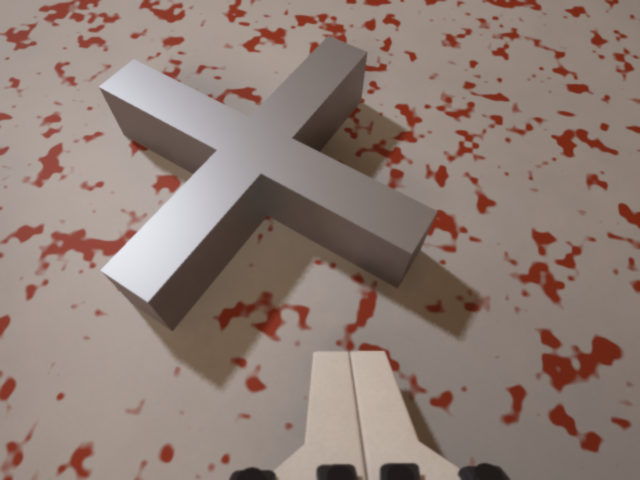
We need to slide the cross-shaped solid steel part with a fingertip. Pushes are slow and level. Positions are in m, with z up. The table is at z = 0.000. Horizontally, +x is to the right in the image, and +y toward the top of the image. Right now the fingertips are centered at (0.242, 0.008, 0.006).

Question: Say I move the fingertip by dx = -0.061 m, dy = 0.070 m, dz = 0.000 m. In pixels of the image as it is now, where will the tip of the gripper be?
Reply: (158, 156)

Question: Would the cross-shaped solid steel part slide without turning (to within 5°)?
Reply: No
